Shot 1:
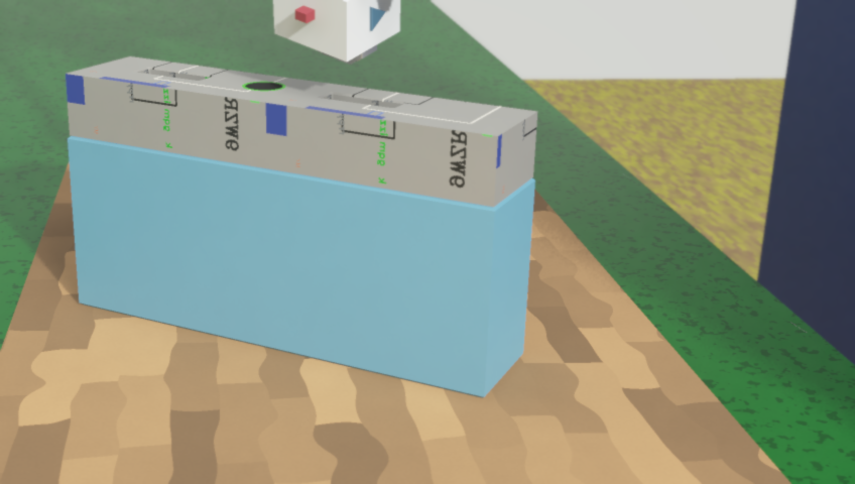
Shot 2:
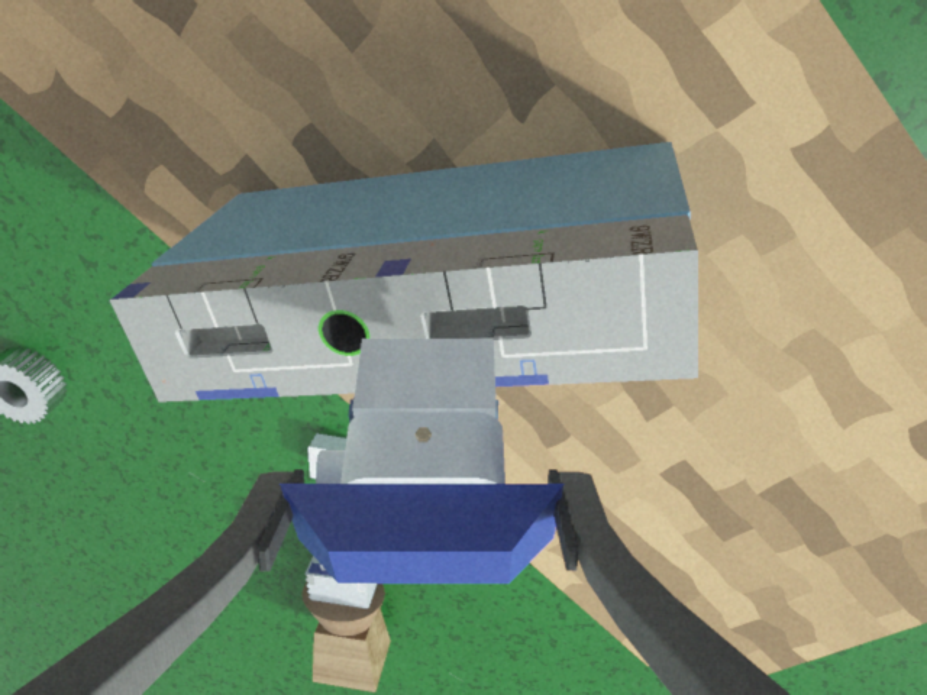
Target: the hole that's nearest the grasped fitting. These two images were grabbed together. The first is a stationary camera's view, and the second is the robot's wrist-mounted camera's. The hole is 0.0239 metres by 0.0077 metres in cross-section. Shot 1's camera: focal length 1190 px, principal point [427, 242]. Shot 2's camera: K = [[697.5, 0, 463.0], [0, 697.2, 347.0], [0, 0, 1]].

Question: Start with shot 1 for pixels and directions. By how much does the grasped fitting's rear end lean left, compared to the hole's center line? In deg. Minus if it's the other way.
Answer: 1
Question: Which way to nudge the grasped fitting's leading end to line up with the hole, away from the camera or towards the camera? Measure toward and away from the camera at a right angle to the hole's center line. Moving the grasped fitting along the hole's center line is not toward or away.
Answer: towards
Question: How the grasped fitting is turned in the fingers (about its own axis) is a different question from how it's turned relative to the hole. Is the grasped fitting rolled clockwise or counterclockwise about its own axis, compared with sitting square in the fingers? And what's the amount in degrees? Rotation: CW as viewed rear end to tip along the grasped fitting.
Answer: 0°
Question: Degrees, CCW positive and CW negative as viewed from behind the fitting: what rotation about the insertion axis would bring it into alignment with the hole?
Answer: 11°
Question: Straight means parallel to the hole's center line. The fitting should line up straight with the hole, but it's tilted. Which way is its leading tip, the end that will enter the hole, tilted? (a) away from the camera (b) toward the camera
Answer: a
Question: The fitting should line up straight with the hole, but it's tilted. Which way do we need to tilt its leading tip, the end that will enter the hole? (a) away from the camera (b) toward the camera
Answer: b
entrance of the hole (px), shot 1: [361, 99]
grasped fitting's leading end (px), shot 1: [337, 55]
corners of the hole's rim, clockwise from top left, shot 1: [318, 97], [331, 92], [404, 102], [393, 107]
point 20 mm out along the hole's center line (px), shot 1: [362, 30]
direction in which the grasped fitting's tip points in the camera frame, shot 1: [-0.04, 0.80, 0.60]
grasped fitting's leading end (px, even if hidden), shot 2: [431, 353]
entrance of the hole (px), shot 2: [475, 324]
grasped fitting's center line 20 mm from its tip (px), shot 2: [427, 426]
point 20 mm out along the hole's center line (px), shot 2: [460, 373]
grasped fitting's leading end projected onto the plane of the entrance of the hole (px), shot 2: [441, 325]
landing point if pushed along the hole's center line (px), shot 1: [337, 96]
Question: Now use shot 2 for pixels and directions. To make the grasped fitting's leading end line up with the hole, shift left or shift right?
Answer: right
